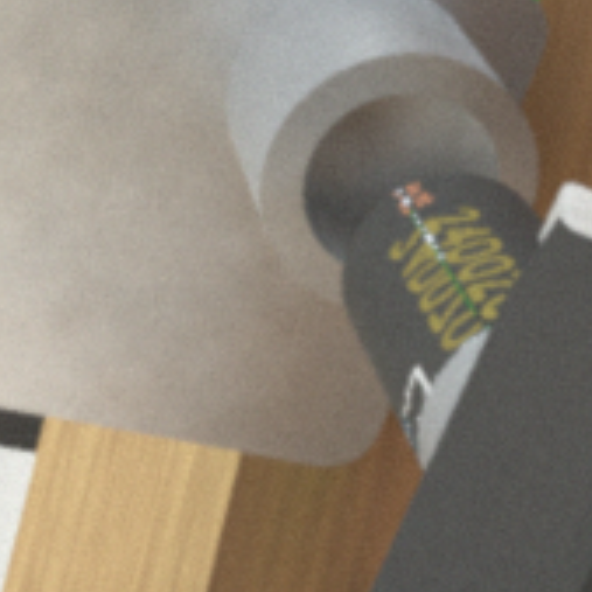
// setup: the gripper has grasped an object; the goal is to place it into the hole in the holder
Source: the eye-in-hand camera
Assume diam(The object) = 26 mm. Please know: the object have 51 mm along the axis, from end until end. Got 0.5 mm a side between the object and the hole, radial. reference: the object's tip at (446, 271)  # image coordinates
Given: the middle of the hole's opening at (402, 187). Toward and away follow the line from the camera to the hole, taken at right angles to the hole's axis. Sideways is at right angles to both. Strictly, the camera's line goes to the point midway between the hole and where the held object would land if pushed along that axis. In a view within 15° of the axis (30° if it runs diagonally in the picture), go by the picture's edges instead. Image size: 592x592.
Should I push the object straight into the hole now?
Yes. It's lined up and straight, so push it straight in.

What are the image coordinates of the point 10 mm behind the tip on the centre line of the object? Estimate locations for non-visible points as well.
(469, 308)

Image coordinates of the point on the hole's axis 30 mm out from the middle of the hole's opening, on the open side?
(460, 291)

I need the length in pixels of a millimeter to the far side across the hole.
6.6

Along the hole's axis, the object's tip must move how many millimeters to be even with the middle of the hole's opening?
25.0 mm

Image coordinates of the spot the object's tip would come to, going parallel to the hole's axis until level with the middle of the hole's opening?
(399, 186)

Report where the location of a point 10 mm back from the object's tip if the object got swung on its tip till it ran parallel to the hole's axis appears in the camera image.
(467, 310)
